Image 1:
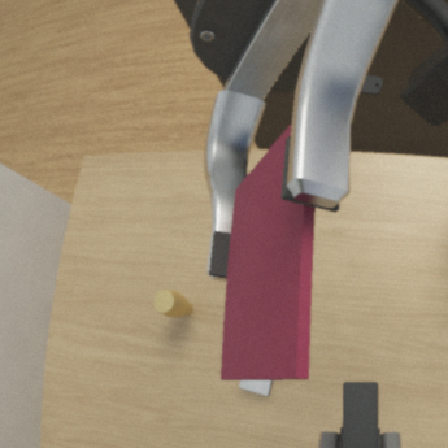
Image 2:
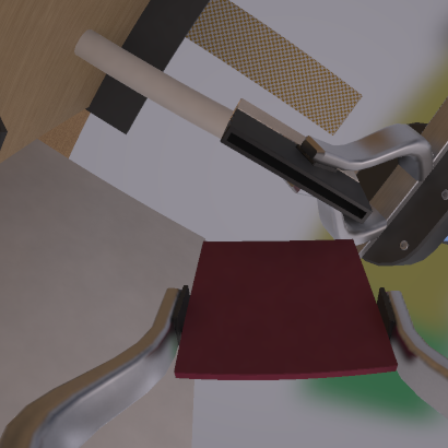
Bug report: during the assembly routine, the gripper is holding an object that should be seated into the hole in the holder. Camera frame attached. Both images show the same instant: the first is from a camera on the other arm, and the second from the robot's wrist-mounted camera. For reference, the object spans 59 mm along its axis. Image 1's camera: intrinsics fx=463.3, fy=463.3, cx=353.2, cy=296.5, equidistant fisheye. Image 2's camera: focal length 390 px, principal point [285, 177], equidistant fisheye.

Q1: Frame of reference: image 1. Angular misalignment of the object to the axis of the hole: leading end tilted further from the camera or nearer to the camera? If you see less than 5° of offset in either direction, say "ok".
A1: ok
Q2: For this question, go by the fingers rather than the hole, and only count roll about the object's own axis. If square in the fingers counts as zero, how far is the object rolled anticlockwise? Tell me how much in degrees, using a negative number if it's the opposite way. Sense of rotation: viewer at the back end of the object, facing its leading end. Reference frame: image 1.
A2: 0
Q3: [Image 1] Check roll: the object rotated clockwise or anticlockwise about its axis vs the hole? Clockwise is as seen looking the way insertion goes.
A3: anticlockwise
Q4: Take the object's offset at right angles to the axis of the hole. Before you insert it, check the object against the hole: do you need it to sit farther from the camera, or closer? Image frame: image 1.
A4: Farther
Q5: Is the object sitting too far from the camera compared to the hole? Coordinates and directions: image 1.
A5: No
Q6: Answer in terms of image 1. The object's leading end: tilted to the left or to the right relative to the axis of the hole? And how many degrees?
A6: 0°
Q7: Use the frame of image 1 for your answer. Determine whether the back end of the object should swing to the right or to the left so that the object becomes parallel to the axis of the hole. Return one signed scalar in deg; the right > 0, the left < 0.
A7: 0
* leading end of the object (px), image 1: [254, 380]
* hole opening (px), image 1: [360, 387]
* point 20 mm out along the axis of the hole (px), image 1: [361, 308]
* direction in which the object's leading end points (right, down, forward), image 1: [-0.02, 0.98, -0.20]
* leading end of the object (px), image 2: [278, 243]
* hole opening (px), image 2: [300, 178]
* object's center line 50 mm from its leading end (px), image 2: [285, 349]
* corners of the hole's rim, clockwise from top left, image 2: [231, 132], [367, 212], [361, 219], [226, 140]
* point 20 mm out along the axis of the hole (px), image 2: [304, 205]
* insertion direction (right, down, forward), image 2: [-0.02, -0.39, 0.92]
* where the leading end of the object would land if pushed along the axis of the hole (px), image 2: [278, 242]
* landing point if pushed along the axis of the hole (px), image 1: [254, 383]
